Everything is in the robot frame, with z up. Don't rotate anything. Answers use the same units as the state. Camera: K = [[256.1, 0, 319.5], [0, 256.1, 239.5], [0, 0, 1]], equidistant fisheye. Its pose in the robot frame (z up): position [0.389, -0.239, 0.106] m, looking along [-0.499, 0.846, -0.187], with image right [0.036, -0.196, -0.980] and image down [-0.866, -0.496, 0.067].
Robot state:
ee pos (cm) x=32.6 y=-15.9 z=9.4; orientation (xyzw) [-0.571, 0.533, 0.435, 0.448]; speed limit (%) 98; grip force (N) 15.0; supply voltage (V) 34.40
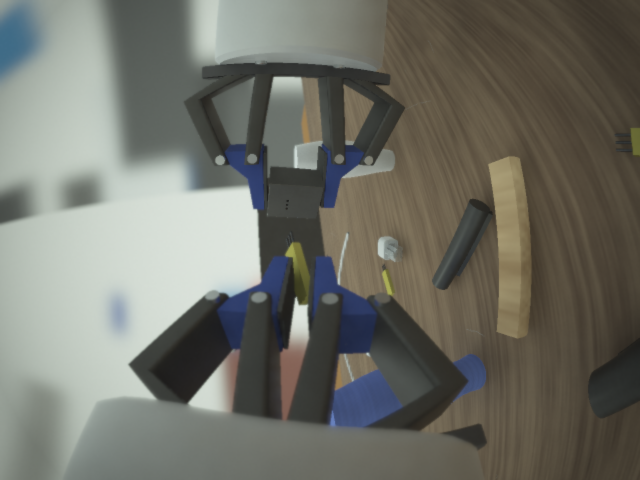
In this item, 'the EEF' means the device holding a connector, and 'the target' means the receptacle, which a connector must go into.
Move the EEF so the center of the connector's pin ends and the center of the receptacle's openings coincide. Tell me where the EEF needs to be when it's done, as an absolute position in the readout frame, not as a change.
x=33.2 y=-13.9 z=9.3
